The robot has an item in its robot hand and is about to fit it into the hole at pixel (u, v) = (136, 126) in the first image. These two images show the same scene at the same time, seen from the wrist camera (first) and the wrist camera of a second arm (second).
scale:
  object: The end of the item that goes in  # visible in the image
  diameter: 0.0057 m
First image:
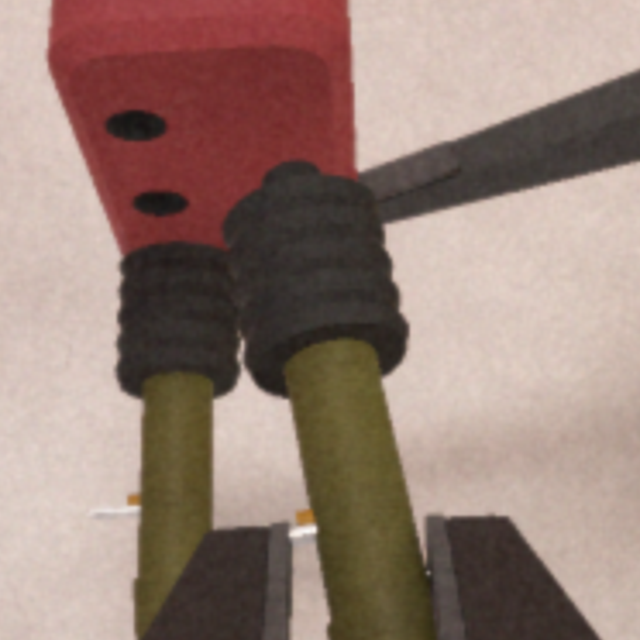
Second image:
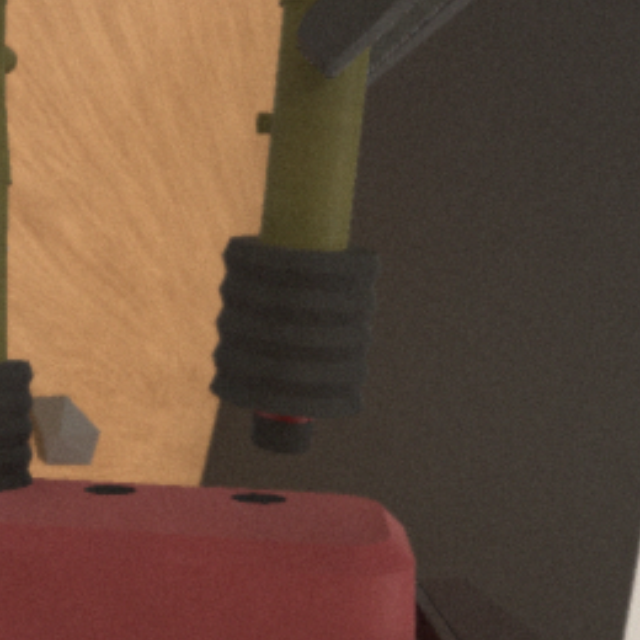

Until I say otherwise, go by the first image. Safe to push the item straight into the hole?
No. Tilt the item's rear end 8° to the left and 7° further from the camera, pivoting on its tip. Shift the item 14.7 mm to the left and 4.6 mm further from the camera. Then slide it straight in.
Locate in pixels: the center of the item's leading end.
(291, 177)
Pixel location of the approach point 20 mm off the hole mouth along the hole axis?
(128, 319)
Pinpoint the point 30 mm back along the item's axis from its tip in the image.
(356, 487)
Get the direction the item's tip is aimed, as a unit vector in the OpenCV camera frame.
[-0.18, -0.76, 0.62]
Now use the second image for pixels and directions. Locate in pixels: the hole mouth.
(258, 498)
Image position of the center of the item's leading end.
(280, 444)
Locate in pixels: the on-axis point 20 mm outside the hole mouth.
(259, 316)
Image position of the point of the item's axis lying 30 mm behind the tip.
(315, 124)
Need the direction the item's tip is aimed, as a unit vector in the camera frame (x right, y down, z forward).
[-0.07, 0.99, 0.15]
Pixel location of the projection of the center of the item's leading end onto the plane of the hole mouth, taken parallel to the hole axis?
(279, 530)
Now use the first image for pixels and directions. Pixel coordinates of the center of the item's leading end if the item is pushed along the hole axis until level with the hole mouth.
(288, 102)
